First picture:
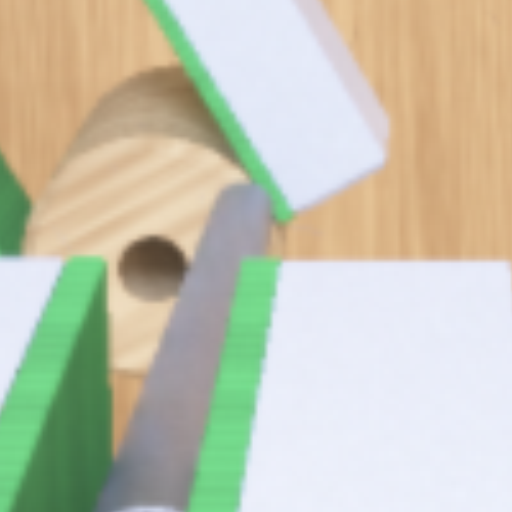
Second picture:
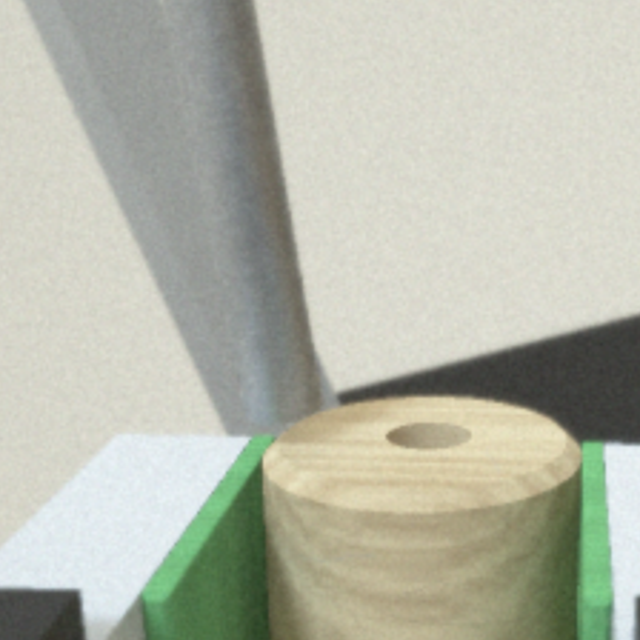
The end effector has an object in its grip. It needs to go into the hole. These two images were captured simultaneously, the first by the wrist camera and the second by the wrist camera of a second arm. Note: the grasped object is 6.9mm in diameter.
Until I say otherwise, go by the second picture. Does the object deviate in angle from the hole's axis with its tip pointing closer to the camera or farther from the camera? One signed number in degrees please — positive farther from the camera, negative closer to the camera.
5.5
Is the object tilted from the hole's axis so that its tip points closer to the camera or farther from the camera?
Farther
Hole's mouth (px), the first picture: (153, 269)
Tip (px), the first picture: (243, 211)
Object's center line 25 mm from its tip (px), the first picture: (235, 241)
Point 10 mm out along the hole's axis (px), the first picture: (143, 296)
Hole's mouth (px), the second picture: (429, 435)
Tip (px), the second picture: (284, 408)
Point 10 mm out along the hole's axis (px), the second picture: (428, 331)
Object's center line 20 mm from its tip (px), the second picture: (244, 192)
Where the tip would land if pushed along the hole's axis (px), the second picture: (286, 437)
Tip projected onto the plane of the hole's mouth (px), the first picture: (245, 204)
